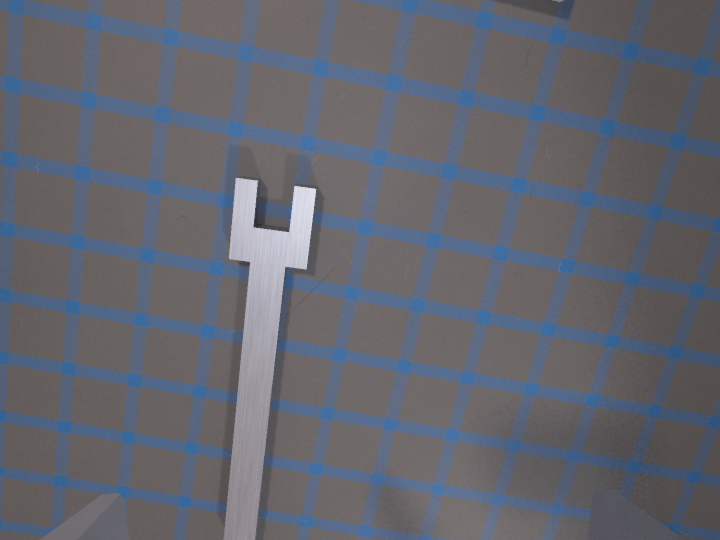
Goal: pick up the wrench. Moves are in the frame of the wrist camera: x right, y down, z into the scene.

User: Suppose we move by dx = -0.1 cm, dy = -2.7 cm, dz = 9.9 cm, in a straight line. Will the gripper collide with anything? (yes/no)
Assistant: no

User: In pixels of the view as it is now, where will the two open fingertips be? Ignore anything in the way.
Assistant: (237, 322) and (477, 320)

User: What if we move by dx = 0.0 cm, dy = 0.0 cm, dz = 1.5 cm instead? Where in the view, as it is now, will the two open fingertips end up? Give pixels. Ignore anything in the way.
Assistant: (155, 489) and (562, 485)

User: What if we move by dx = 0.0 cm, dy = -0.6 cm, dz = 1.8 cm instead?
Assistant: (160, 455) and (557, 452)

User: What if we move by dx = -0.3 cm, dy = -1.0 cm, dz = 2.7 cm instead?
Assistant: (159, 426) and (529, 423)

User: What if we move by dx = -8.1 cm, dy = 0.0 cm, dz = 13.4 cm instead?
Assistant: (57, 380) and (263, 379)

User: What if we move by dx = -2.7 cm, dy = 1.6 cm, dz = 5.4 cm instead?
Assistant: (106, 495) and (413, 493)

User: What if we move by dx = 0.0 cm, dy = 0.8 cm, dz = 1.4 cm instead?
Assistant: (153, 532) and (564, 529)
